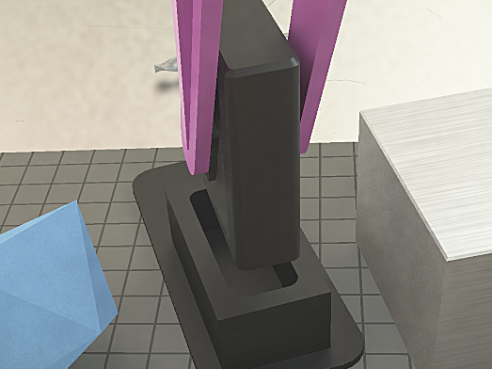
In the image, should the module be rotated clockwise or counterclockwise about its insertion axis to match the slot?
counterclockwise
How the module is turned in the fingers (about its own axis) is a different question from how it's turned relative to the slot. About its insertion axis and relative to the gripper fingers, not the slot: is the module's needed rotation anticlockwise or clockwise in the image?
anticlockwise
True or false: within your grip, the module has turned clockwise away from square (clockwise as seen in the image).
True
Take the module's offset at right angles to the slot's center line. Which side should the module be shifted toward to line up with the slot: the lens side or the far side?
the far side
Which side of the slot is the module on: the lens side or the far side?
the lens side
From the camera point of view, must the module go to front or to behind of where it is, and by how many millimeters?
To behind, 9 mm
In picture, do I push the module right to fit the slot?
No
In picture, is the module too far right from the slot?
Yes
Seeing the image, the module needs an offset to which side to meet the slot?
The left
